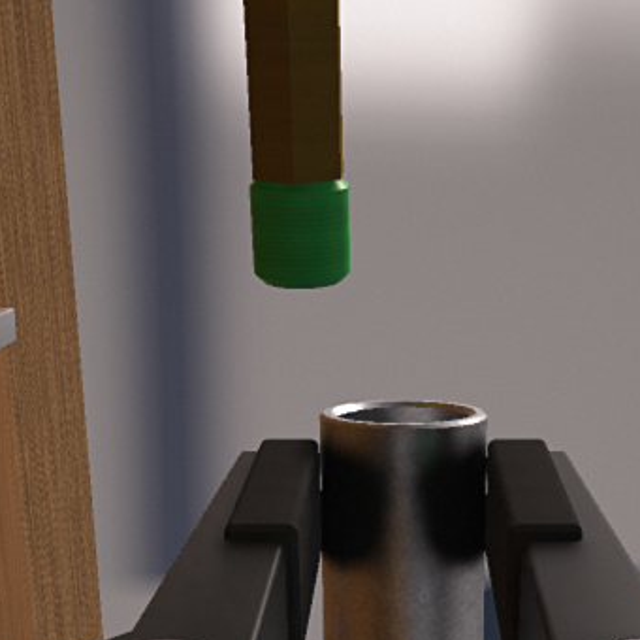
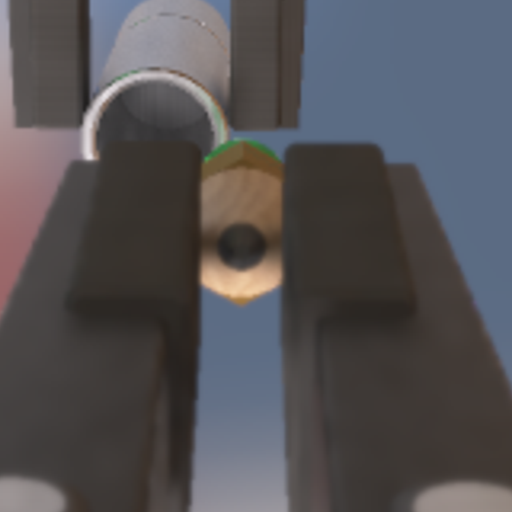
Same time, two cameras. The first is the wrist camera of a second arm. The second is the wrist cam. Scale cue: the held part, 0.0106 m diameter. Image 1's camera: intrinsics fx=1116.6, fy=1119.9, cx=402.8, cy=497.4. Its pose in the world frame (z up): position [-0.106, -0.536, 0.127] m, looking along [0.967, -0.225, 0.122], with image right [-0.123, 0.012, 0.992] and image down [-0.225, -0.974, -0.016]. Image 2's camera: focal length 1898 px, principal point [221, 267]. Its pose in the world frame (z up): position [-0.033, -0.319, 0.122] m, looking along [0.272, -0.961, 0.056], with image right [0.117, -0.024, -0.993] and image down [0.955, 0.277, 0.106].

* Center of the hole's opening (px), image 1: [403, 411]
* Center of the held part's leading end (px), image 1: [302, 279]
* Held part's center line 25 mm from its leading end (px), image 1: [293, 35]
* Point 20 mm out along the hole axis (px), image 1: [403, 227]
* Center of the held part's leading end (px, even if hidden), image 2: [242, 183]
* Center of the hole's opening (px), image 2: [154, 141]
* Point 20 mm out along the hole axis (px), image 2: [146, 177]
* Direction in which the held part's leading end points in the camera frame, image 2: [0.01, -0.08, 1.00]
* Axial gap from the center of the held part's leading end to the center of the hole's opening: 14.4 mm
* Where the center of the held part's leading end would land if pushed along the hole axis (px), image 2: [242, 157]
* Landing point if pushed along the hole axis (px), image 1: [305, 409]

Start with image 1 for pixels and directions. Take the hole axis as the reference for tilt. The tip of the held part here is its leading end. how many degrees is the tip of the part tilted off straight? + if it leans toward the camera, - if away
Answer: -11°

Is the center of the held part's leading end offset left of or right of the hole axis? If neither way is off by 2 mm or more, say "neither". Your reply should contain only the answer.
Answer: Left

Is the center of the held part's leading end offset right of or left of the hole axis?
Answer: Left

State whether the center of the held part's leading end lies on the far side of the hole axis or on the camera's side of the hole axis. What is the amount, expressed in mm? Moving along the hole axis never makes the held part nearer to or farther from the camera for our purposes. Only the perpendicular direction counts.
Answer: Far side, 2.4 mm

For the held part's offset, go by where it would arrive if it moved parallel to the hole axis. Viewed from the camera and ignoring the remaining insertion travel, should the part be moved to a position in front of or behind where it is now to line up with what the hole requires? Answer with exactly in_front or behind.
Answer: in_front

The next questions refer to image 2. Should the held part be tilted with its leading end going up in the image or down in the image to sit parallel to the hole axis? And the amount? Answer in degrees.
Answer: Up, 11 degrees

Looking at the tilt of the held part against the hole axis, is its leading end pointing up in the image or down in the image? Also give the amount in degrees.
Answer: Down, 11 degrees
